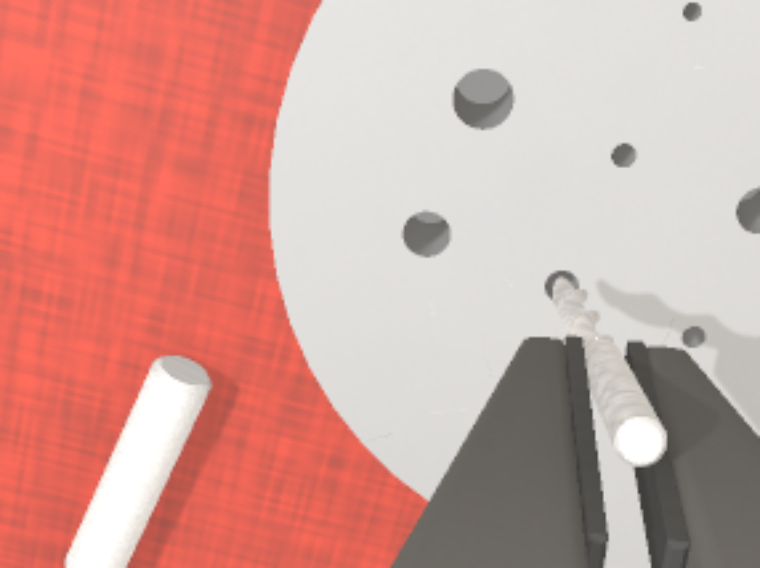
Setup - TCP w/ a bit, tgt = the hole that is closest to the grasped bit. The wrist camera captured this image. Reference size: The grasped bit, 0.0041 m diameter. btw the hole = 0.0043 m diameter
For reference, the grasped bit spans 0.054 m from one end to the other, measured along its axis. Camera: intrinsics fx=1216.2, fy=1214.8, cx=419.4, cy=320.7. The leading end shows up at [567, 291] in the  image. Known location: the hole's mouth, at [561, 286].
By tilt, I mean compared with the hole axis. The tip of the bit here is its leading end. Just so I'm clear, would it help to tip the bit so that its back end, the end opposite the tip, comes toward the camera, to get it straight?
No
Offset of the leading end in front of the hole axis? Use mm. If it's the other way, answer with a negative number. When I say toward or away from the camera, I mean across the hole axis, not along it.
3
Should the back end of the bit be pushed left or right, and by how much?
Left, 4°
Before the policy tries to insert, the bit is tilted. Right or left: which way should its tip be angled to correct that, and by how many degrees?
Right, 4 degrees
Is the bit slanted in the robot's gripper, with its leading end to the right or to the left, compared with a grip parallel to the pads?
left
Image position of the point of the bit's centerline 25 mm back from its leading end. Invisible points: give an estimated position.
[593, 345]
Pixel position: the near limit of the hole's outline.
[559, 270]
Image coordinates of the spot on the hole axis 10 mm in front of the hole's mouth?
[566, 317]
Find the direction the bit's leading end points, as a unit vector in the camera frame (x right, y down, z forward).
[0.01, -0.24, 0.97]
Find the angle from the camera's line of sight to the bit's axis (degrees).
14°
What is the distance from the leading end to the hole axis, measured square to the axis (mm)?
3 mm
